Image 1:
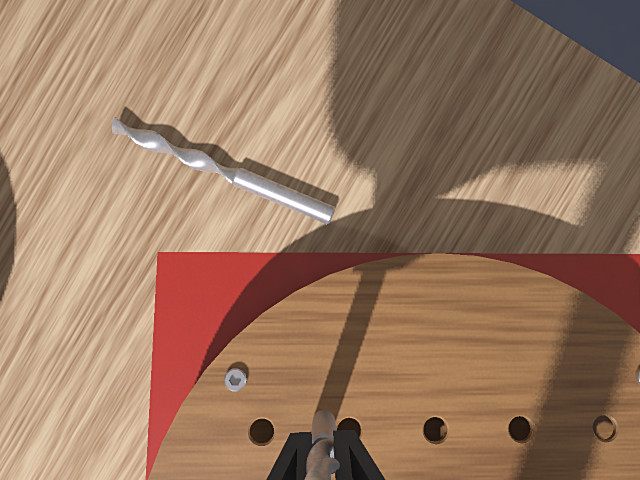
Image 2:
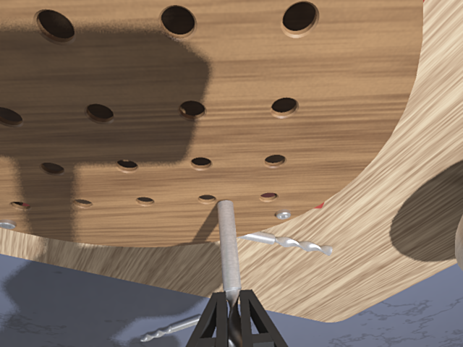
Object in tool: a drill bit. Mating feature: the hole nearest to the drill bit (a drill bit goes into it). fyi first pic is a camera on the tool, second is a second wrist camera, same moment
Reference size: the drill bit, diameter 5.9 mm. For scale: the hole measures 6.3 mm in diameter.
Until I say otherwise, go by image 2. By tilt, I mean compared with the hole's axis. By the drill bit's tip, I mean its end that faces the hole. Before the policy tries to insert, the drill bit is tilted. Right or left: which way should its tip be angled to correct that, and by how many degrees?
Right, 3.0 degrees

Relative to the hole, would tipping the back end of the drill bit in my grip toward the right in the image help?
No

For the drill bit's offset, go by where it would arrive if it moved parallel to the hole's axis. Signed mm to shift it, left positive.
7 mm

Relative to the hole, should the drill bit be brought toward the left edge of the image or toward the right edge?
It should be brought toward the left edge.

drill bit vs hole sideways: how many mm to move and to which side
7 mm, left

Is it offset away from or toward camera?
Away
